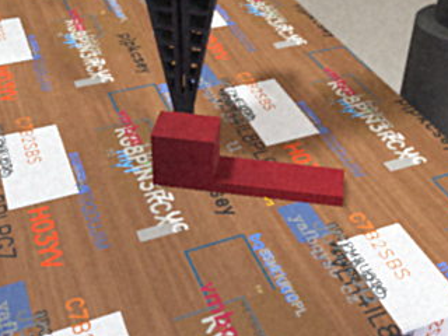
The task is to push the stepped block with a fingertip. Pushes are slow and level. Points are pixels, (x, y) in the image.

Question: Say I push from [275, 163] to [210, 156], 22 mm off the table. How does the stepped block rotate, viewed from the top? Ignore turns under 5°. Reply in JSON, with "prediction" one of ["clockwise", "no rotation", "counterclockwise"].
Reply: {"prediction": "no rotation"}
